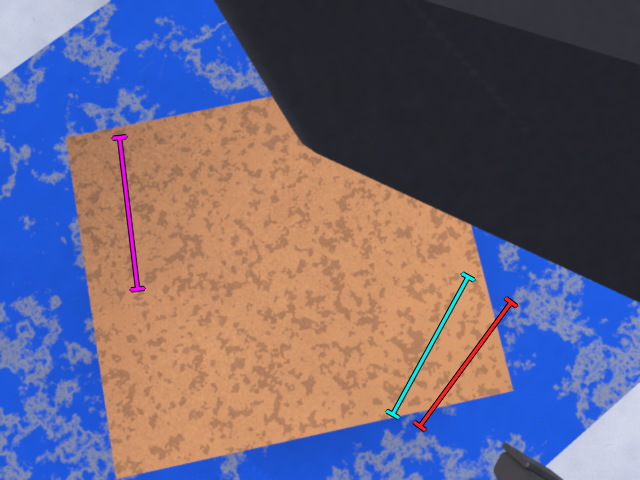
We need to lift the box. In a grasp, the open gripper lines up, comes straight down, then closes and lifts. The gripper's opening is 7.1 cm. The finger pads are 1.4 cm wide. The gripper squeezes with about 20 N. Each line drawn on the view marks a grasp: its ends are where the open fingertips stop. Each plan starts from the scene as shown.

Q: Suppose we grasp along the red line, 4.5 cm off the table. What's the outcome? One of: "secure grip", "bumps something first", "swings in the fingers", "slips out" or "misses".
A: slips out

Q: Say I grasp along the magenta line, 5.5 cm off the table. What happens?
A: A finger hits the box on the way in.
